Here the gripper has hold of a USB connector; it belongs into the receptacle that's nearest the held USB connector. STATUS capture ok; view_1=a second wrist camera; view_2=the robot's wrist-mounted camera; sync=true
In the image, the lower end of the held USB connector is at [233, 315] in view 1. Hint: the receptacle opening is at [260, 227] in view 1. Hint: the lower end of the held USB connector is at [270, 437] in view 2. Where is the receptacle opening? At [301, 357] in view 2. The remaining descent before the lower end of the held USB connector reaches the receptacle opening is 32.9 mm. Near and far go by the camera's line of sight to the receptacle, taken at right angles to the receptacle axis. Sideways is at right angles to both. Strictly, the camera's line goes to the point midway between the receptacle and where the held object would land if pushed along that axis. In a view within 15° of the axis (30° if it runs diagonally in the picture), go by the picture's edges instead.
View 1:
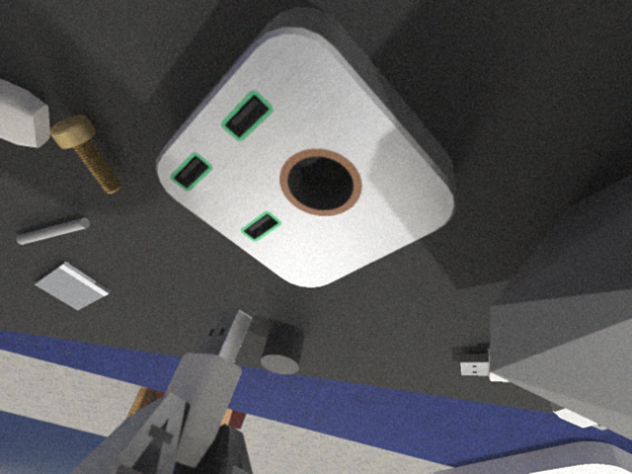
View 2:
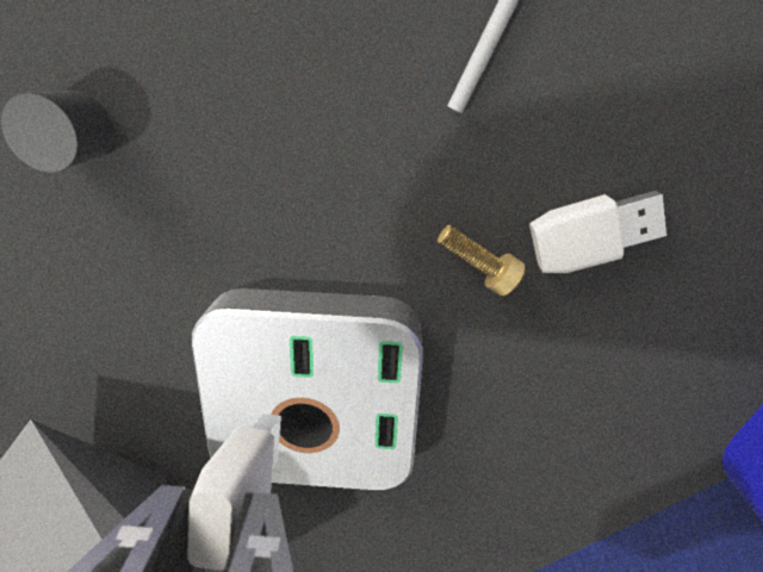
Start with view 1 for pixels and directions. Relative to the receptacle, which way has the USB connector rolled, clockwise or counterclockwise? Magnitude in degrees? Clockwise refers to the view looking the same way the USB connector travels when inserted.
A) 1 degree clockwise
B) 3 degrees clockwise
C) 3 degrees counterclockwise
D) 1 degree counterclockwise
B
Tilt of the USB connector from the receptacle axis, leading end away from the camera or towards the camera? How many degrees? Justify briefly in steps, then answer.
If it were straight, the USB connector would be seen about 59° from end-on
It's seen about 74° from end-on
Its tail end leans 74 - 59 = 15° away from the camera, so its leading end points towards the camera
Answer: 15 degrees towards
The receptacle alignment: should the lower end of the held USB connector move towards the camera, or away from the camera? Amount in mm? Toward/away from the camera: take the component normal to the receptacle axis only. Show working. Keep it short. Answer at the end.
View 1: leading end at [233, 315], receptacle at [260, 227]
View 2: leading end at [270, 437], receptacle at [301, 357]
Let g be the gap along the axis, d the offset away from view 1's camera, and s the offset to the right in view 1
s ≈ 1.1 mm
In view 1 it looks 23.4 mm out along the axis: 0.72 g + 0.69 d = 23.4
In view 2 it looks 20.1 mm out along the axis: 0.58 g - 0.58 d + 0.57 s = 20.1
Solving: g = 33.0 mm, d = -0.5 mm
Answer: 0.5 mm away
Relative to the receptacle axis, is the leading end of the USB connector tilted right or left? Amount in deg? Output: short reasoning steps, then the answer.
Leading end at [233, 315]
20 mm back along its center line: [197, 394]
If it were straight, that would be at [206, 391]
The difference has a component of 7.4 px left
At about 4.52 px/mm, that's 7.4 / 4.52 = 1.6 mm
Its tail end leans asin(1.6 / 20) = 5° that way, so its leading end points right
Answer: 5 degrees right
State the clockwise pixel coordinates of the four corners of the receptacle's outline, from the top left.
[242, 231], [267, 213], [279, 222], [254, 239]
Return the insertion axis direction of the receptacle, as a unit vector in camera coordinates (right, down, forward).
[0.16, -0.70, 0.70]
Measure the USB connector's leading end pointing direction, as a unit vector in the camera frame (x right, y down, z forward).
[0.31, -0.81, 0.50]
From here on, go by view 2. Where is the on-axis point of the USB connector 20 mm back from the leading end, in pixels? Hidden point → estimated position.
[238, 486]
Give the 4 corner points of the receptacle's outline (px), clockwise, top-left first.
[292, 338], [309, 339], [310, 374], [294, 373]
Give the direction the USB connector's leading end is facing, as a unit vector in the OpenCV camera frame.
[0.09, -0.17, 0.98]
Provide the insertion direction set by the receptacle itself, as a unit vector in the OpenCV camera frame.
[0.06, -0.42, 0.90]
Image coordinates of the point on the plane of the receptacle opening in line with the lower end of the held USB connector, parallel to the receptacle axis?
[299, 359]
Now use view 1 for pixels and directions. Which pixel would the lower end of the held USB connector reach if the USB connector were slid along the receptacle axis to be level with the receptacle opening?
[264, 227]
